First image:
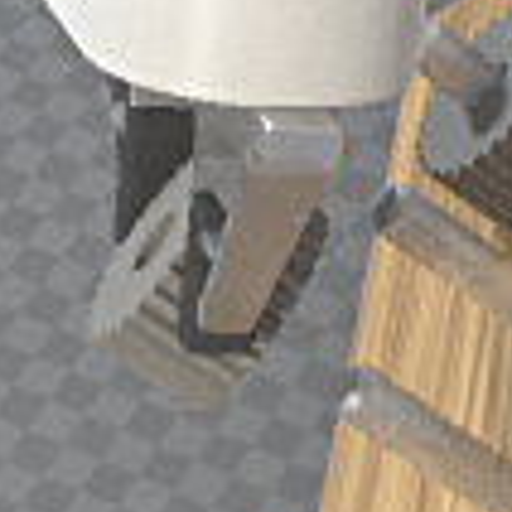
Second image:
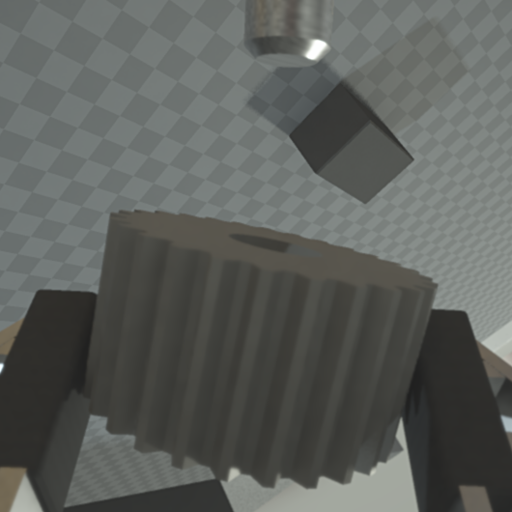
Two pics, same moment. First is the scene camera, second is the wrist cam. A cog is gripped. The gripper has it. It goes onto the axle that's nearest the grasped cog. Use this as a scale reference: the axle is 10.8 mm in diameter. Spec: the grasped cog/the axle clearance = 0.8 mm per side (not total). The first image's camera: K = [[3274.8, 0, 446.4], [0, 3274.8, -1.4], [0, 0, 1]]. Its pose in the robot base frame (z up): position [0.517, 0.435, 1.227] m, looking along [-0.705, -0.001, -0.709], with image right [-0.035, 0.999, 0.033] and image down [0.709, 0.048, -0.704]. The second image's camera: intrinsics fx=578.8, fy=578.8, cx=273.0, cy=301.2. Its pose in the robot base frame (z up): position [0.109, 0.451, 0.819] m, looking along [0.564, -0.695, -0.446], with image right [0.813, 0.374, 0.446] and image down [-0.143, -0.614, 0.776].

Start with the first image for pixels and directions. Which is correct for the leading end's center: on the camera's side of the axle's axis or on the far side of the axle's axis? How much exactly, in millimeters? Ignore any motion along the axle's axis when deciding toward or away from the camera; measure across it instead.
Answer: Camera's side, 0.3 mm

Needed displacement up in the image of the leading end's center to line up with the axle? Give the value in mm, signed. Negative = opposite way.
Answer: -2.3

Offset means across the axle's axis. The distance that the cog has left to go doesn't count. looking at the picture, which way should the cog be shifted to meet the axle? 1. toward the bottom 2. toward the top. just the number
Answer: 1

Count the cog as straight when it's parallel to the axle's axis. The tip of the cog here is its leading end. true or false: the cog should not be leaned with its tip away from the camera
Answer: false

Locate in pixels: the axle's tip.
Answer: [346, 385]

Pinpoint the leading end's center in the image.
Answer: [257, 309]

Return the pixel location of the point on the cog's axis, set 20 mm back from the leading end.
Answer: [164, 248]

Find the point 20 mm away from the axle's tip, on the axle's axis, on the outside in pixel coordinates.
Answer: [261, 328]

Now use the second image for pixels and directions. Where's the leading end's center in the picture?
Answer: [275, 245]

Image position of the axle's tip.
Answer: [286, 60]

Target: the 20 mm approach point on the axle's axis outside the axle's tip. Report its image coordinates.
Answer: [277, 221]

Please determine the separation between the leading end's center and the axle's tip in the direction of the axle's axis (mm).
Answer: 22.8 mm

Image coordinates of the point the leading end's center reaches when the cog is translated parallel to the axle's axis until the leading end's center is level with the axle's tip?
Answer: [286, 56]

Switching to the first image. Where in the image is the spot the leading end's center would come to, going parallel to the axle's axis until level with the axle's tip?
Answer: [353, 374]
